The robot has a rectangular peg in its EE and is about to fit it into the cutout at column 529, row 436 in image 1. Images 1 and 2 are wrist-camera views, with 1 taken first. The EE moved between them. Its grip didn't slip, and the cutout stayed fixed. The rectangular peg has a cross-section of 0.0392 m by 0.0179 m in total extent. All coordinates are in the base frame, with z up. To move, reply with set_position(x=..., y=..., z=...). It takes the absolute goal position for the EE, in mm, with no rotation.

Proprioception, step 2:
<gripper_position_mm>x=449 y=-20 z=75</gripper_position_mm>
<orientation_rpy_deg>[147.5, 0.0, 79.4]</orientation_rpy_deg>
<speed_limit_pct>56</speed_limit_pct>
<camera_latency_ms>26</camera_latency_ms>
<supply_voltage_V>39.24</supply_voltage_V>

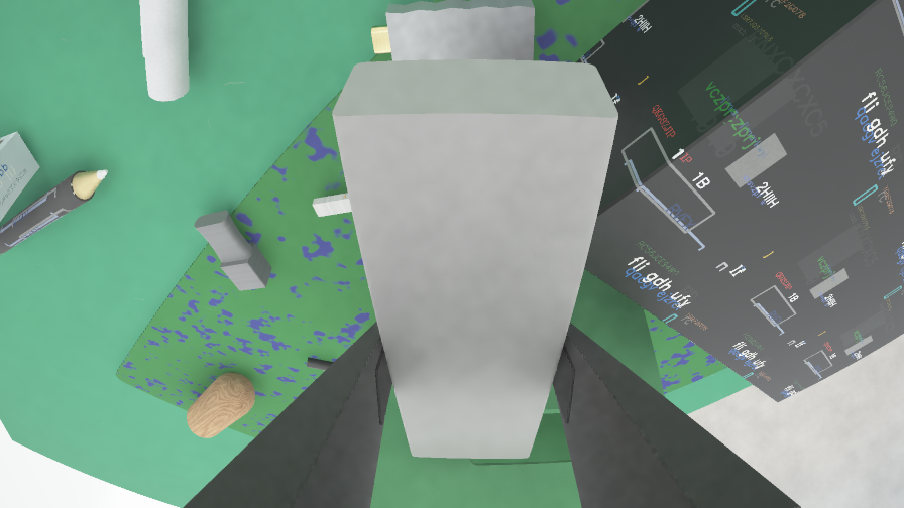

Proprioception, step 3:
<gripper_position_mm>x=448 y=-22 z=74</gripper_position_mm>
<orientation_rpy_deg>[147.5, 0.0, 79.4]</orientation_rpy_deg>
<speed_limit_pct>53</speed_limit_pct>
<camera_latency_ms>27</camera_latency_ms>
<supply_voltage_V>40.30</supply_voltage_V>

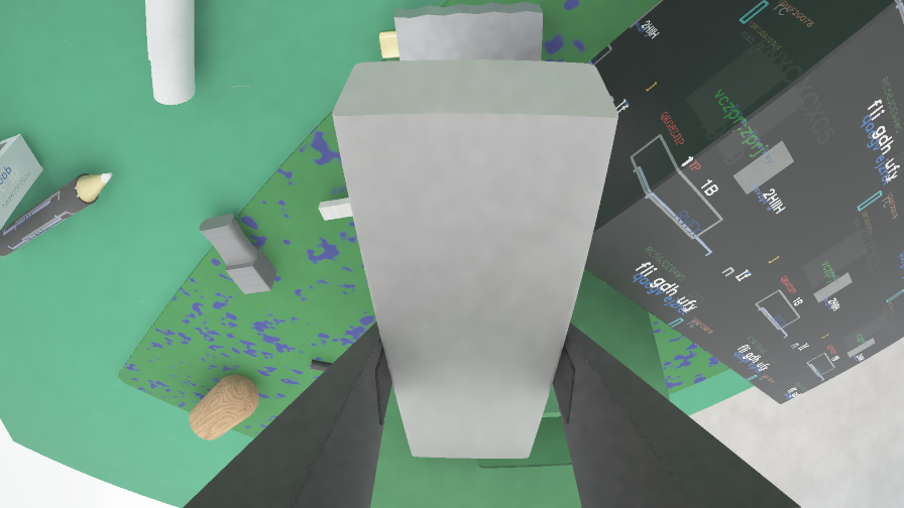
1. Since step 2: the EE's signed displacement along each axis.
x=-1 y=-2 z=-1

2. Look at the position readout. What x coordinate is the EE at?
448 mm

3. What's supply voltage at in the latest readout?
40.30 V
